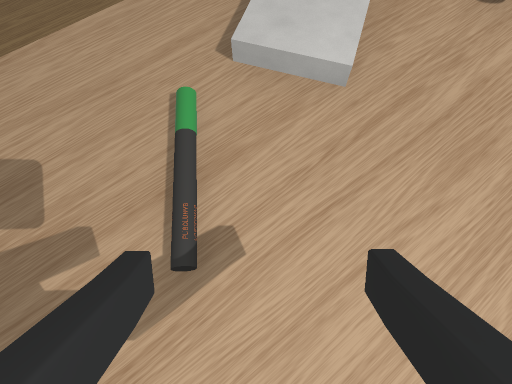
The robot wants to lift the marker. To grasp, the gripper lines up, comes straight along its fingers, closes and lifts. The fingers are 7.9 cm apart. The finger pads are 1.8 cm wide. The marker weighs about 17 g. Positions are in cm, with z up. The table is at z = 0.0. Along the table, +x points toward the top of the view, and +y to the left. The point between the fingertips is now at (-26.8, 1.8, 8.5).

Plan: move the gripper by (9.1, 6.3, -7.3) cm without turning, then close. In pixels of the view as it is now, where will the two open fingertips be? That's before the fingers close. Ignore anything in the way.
(114, 161) and (225, 160)

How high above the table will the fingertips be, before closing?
1.2 cm

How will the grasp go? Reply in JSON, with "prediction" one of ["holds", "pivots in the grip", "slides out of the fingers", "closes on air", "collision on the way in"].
{"prediction": "holds"}

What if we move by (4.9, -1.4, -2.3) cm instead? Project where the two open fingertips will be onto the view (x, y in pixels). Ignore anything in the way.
(207, 183) and (364, 182)

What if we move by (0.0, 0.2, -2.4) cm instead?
(166, 283) and (345, 282)

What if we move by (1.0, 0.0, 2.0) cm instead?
(138, 231) and (380, 230)

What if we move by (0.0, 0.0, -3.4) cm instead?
(175, 286) and (343, 285)

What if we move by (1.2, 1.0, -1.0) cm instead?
(139, 247) and (329, 245)

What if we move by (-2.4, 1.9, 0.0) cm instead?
(86, 345) and (319, 344)

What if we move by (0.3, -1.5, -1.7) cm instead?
(201, 274) and (388, 273)
